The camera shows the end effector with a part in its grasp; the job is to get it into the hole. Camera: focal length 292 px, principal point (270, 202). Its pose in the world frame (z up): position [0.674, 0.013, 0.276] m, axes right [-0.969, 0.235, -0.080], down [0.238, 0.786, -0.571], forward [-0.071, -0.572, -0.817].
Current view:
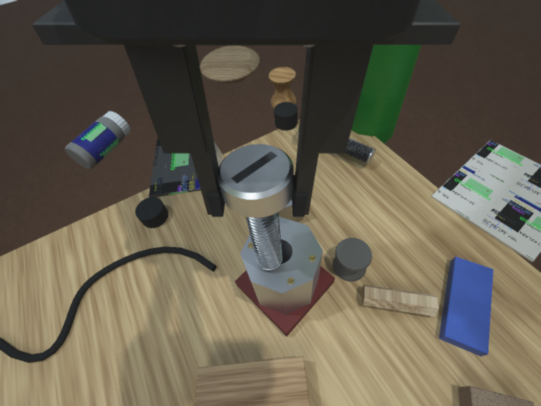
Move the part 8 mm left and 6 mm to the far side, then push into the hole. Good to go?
Not yet. That move goes the wrong way. Swing the part's top 4° to the near side, pivoting on its leading end. Shift the part 8 mm right and 6 mm to the far side. Then slide it straight in.
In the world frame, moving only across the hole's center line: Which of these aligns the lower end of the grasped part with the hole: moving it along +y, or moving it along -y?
-y
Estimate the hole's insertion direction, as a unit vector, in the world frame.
[0.00, 0.00, -1.00]
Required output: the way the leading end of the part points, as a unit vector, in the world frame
[0.02, 0.06, -1.00]
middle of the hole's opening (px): (279, 251)
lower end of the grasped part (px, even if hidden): (269, 258)
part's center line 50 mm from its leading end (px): (263, 219)
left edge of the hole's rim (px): (265, 253)
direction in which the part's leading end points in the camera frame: [0.07, 0.63, 0.78]
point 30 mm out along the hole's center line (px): (276, 232)
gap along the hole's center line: 4 mm
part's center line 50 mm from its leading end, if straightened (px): (262, 223)
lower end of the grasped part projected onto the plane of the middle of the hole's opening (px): (269, 260)
